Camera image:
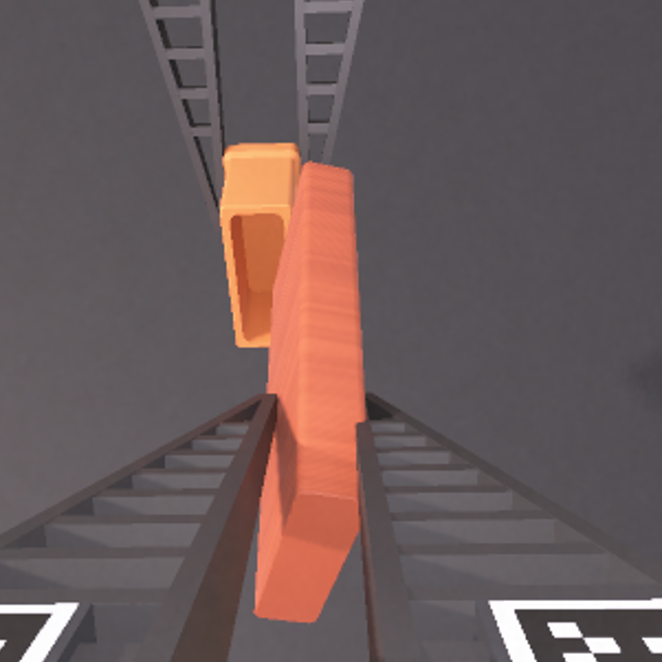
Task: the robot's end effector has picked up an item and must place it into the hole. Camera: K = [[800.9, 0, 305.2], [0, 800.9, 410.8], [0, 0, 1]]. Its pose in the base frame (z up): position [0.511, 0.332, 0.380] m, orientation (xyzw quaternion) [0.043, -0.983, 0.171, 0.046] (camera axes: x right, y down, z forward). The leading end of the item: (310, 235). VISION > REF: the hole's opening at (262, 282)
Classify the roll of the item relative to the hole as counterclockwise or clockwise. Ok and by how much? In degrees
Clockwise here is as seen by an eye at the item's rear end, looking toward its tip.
clockwise, 15°
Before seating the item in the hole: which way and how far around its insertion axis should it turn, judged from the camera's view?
counterclockwise 15°
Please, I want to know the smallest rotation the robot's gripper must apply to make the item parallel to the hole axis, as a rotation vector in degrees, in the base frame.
[3, 0, -1]
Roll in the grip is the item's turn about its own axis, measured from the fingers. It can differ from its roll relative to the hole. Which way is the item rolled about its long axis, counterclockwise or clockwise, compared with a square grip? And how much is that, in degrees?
clockwise, 15°
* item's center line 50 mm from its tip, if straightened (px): (307, 364)
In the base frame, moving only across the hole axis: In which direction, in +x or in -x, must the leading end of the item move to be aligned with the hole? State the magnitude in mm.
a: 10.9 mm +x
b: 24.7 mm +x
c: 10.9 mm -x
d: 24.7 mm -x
a
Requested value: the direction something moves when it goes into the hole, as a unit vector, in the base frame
[0.00, -0.90, -0.44]
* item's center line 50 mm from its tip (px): (309, 373)
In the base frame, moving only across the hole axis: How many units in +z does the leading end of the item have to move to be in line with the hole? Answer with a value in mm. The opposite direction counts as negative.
-19.0
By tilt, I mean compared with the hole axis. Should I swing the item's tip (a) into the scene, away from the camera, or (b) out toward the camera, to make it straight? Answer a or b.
a
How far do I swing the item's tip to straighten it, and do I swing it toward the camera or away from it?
3°, away from the camera
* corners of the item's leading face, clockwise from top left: (304, 160), (354, 170), (315, 300), (272, 292)
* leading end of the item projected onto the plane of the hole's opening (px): (310, 220)
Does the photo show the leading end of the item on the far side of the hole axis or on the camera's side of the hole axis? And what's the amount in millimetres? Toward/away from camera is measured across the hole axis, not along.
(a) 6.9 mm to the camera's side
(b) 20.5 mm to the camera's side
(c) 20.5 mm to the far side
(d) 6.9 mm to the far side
b
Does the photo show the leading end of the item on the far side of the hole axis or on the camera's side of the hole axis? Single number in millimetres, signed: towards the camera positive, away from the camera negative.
20.5
